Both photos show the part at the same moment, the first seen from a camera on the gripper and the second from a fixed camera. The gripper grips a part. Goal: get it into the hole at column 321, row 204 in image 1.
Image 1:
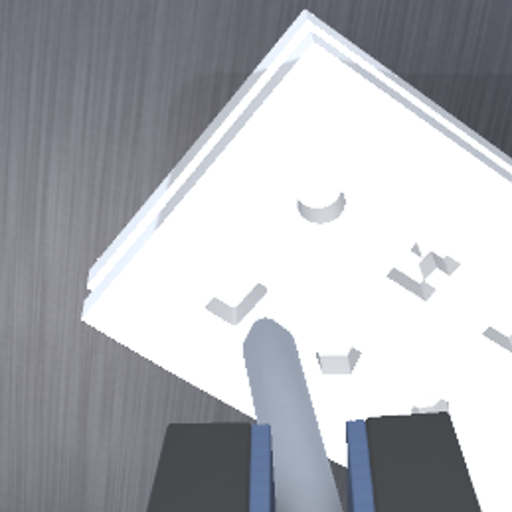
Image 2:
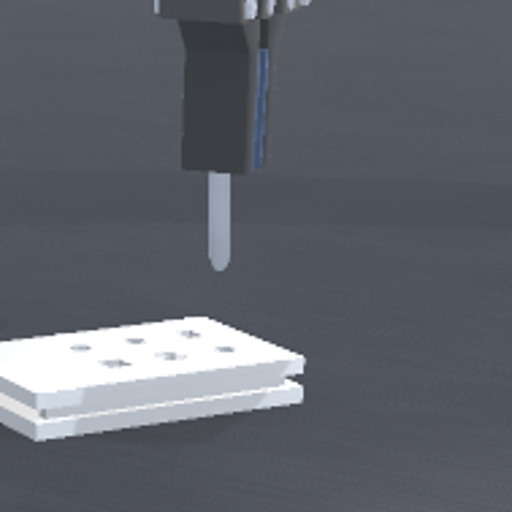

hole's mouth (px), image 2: (224, 348)
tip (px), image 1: (264, 328)
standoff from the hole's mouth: 17 mm
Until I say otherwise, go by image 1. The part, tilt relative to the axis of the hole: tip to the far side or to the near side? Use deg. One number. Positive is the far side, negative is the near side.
-1
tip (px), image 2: (219, 268)
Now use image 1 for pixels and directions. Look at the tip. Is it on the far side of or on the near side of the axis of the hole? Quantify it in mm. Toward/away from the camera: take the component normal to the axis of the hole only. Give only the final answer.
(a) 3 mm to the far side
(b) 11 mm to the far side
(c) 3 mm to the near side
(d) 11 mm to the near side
a
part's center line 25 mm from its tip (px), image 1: (308, 509)
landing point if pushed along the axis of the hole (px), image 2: (217, 340)
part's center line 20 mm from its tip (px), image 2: (219, 186)
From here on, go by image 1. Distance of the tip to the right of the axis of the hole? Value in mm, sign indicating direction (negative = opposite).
-8
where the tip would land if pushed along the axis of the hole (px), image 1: (256, 239)
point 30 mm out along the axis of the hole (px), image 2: (228, 222)
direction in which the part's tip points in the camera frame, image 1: [-0.13, -0.31, 0.94]
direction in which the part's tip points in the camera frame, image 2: [0.04, 0.95, 0.30]
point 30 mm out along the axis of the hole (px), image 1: (355, 370)
